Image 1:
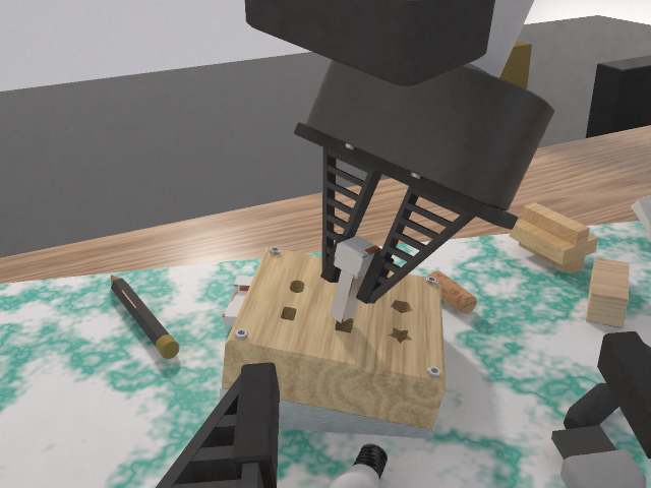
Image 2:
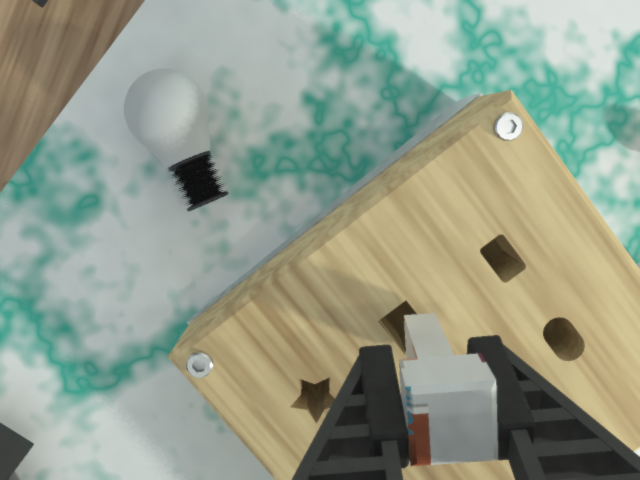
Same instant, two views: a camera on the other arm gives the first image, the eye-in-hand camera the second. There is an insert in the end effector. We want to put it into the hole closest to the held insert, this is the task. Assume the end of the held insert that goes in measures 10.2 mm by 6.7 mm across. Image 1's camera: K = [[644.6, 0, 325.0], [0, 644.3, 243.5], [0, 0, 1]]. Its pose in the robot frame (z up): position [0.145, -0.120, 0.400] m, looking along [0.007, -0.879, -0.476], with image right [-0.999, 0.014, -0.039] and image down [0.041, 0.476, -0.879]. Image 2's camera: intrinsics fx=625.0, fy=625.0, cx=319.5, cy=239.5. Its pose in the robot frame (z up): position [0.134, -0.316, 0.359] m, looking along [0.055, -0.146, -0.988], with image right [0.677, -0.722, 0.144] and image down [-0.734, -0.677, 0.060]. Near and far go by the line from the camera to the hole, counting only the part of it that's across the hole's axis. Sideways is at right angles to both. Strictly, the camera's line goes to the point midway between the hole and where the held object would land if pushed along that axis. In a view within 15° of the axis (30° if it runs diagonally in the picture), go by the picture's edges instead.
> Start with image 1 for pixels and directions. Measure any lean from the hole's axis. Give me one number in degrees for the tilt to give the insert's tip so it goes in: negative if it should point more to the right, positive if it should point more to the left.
-3°

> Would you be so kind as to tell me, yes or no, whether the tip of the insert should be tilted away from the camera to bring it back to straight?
Yes

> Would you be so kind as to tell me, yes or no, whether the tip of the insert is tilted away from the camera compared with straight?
No

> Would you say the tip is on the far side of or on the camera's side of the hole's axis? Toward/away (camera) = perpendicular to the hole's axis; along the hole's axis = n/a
far side

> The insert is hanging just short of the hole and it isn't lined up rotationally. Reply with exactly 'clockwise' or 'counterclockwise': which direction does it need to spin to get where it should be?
counterclockwise

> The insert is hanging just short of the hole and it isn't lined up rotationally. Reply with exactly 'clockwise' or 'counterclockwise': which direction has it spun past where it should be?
clockwise
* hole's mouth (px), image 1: (344, 324)
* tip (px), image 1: (342, 316)
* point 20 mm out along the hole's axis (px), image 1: (351, 288)
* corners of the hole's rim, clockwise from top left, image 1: (337, 315), (353, 318), (351, 333), (334, 329)
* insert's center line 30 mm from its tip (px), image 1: (356, 261)
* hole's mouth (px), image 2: (407, 329)
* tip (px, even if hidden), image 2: (420, 335)
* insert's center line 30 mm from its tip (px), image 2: (444, 401)
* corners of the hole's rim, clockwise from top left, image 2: (377, 321), (406, 300), (436, 338), (408, 359)
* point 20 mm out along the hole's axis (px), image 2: (421, 362)
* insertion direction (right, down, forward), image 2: [0.00, -0.17, 0.98]
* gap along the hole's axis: 2.8 mm
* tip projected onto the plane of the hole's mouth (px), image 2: (418, 331)
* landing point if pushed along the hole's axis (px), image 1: (341, 321)
